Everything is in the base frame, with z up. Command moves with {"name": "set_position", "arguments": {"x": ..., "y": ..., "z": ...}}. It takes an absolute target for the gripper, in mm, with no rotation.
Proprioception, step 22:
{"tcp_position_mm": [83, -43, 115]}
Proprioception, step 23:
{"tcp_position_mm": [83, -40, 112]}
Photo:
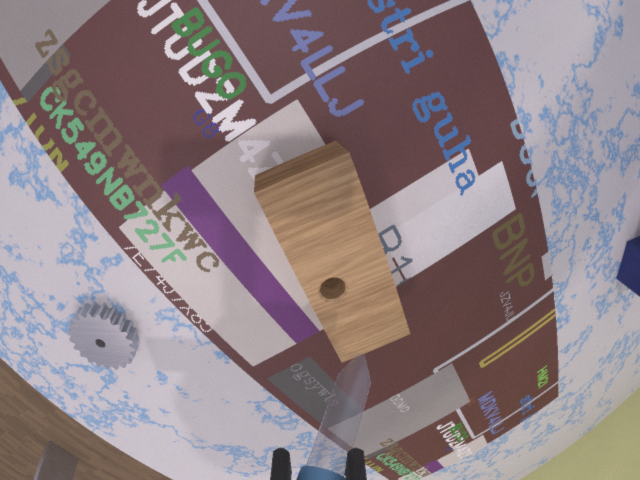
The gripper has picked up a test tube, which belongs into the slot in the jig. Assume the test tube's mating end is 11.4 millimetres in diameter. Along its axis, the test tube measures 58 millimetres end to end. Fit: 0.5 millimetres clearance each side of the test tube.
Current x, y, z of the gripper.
[83, -40, 112]
